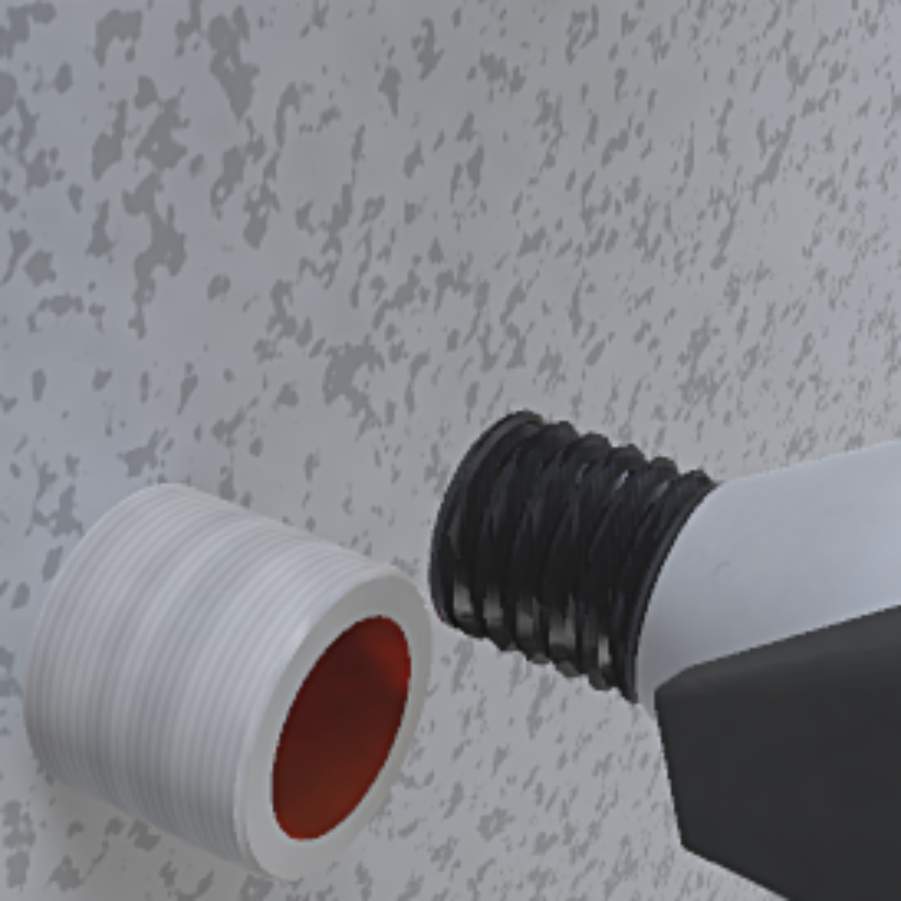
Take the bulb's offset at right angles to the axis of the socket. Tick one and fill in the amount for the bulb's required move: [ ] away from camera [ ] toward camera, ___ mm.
Away from camera, 8.4 mm

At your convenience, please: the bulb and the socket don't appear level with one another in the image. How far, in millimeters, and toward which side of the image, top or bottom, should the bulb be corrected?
Toward the bottom, 13.2 mm
